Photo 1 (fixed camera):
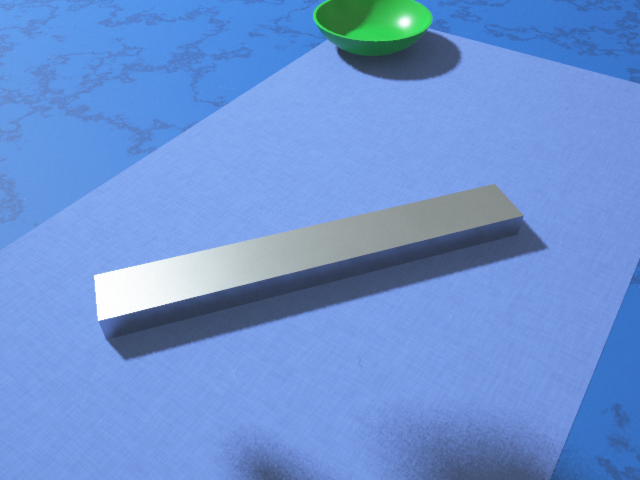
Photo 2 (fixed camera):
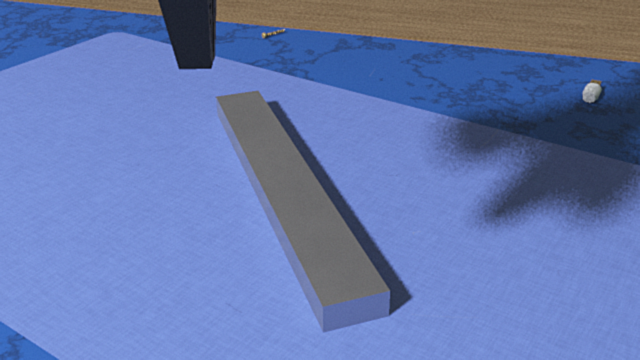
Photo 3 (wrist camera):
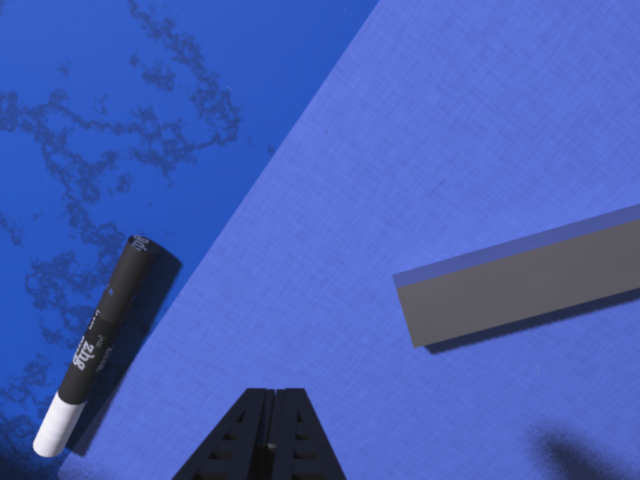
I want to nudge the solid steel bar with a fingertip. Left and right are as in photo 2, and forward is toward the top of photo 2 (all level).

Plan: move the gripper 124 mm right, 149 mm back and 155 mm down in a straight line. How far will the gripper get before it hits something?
About 226 mm
